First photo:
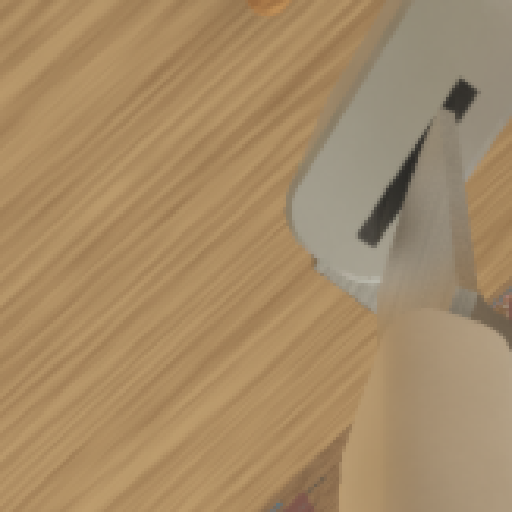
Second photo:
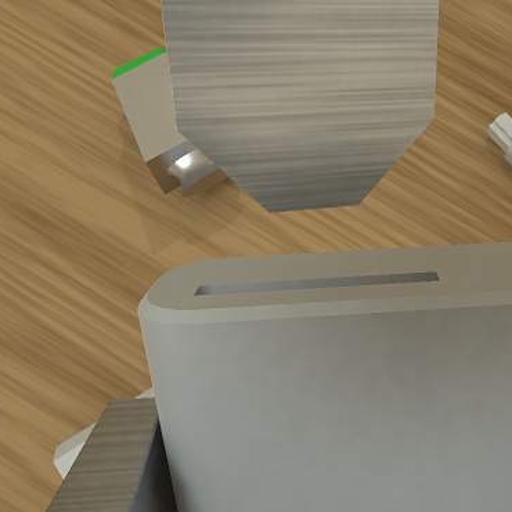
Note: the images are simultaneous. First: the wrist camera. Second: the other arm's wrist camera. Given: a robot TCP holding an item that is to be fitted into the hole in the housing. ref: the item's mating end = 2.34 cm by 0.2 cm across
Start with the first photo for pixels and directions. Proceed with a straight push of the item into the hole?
No. Tilt the item's tail end 5° left, pivoting on its tip. Roll it 15° clockwise, as seen from its tail end. Then slide it straight in.
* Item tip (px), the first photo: (413, 185)
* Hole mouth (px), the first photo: (415, 165)
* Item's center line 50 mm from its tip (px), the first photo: (422, 346)
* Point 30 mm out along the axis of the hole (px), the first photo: (396, 248)
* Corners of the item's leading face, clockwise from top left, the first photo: (421, 149), (429, 152), (406, 219), (399, 217)
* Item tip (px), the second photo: (313, 207)
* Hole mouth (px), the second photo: (318, 283)
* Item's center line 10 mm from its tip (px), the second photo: (309, 99)
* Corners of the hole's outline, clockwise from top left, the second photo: (199, 285), (436, 271), (439, 280), (193, 295)
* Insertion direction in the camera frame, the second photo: [0.04, 0.92, 0.40]
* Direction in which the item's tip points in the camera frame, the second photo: [-0.02, 0.89, 0.46]
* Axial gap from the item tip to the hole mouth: 7.8 mm
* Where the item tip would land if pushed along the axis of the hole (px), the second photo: (320, 283)
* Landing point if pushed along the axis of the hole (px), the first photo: (418, 165)
